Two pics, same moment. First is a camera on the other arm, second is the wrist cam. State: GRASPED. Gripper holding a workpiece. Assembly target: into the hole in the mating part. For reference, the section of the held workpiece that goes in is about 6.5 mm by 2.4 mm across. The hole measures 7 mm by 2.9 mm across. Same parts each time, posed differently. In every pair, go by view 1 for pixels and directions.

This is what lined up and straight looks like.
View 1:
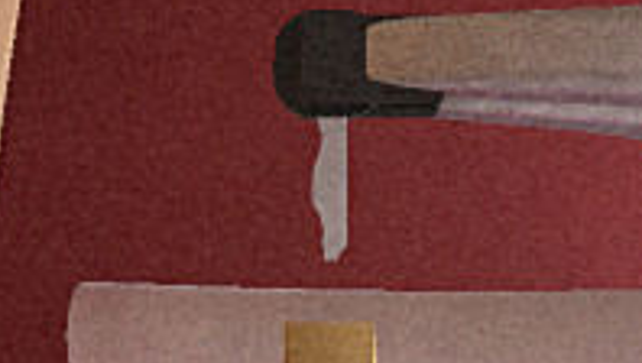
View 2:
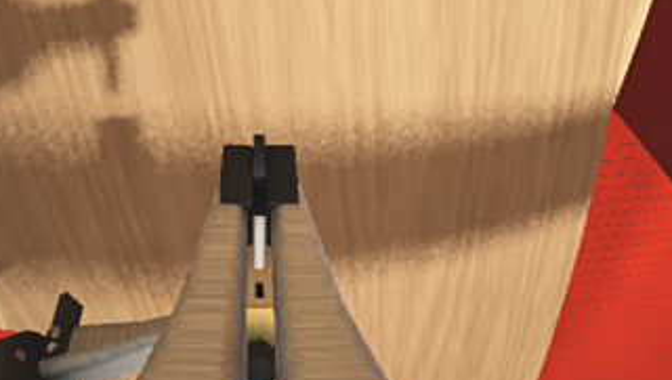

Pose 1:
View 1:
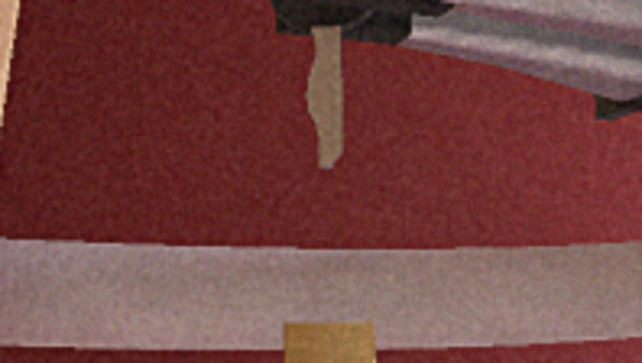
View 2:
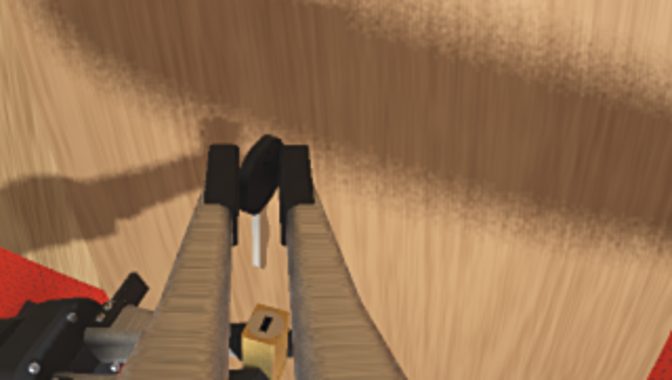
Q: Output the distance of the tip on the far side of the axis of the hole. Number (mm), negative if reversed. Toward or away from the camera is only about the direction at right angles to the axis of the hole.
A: -2.2
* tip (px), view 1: (325, 167)
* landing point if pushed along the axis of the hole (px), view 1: (325, 322)
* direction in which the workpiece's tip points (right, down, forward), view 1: [0.02, 0.99, -0.10]

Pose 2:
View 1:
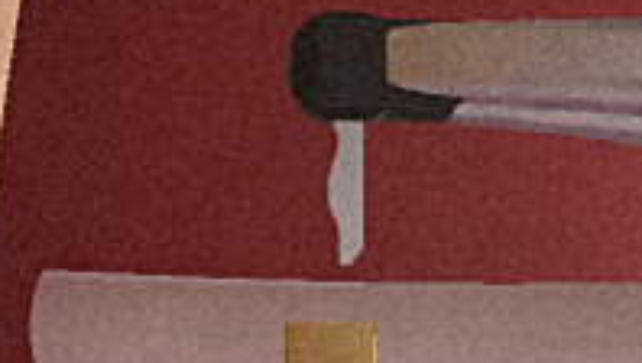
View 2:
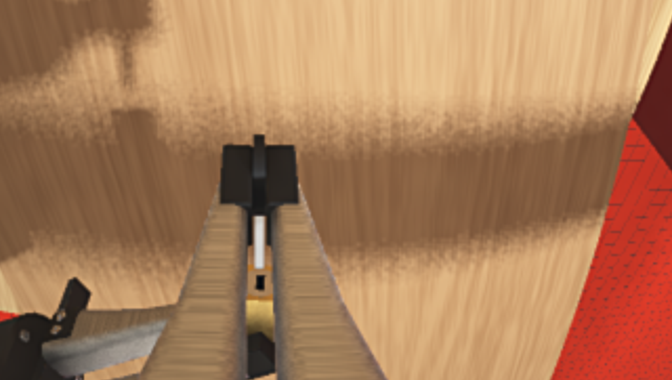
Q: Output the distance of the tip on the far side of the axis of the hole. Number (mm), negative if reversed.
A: -0.2
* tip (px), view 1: (345, 264)
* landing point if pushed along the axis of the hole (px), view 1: (345, 323)
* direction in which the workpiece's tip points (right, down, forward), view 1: [0.00, 0.99, -0.10]

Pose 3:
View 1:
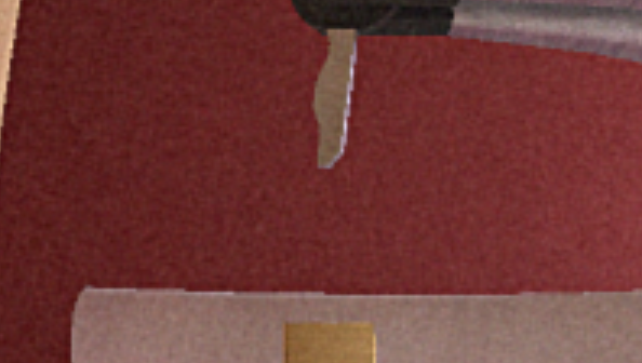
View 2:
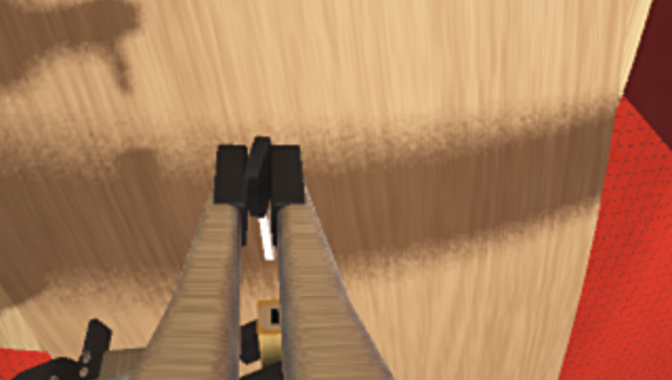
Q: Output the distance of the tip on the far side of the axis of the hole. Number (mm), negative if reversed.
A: 0.6
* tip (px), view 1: (323, 166)
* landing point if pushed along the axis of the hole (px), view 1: (323, 323)
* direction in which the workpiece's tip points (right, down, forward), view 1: [-0.11, 0.99, -0.09]

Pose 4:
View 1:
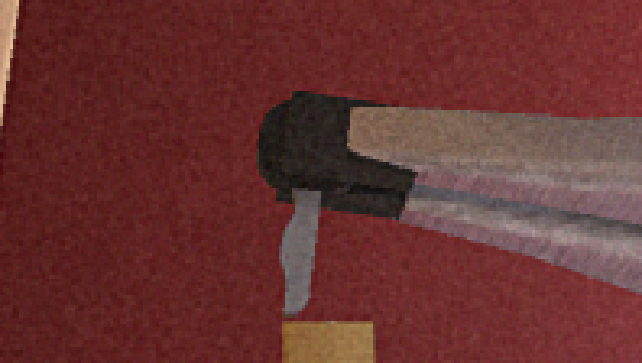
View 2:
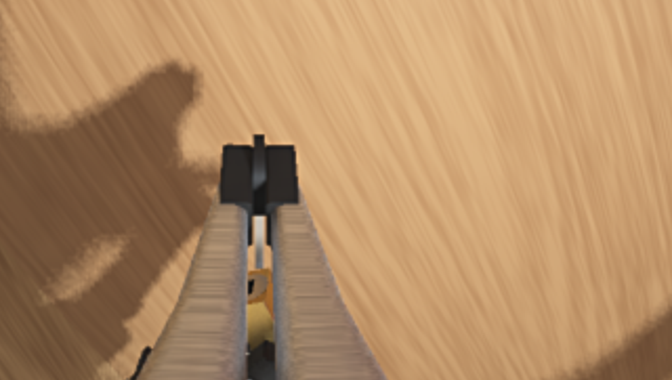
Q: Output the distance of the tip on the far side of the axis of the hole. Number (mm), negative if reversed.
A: 3.2
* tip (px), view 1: (288, 315)
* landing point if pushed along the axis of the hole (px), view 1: (288, 323)
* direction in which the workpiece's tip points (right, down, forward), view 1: [-0.07, 0.88, -0.48]
